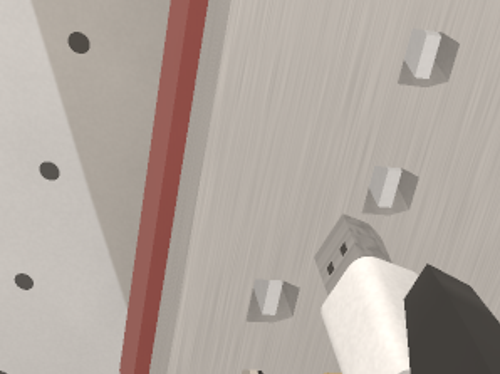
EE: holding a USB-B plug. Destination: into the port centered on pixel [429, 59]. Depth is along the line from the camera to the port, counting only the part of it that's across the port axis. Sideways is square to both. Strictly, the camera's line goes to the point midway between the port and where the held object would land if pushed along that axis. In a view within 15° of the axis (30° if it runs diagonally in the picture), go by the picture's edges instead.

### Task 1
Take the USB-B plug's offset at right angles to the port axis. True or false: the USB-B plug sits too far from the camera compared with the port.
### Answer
True
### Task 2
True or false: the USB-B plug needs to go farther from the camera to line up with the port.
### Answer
False
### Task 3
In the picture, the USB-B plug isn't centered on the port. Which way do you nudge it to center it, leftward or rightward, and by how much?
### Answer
Rightward, 21.8 mm
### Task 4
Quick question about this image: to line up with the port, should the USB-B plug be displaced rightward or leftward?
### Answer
It should be displaced rightward.
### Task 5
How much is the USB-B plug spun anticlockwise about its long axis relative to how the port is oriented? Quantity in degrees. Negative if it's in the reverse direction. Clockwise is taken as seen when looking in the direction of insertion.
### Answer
-18
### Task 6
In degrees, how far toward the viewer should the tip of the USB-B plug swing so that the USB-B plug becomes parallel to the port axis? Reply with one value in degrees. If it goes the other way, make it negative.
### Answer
-1
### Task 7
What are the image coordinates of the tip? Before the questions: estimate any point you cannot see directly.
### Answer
(349, 242)
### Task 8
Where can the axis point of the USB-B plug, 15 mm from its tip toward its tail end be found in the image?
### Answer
(375, 308)
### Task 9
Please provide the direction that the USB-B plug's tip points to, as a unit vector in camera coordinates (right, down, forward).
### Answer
[-0.26, -0.71, 0.66]
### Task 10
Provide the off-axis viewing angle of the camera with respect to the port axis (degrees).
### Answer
32
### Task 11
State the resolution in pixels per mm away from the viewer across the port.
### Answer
6.3
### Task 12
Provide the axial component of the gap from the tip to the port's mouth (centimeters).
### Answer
1.26
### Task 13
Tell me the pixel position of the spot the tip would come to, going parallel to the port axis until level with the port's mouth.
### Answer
(328, 194)
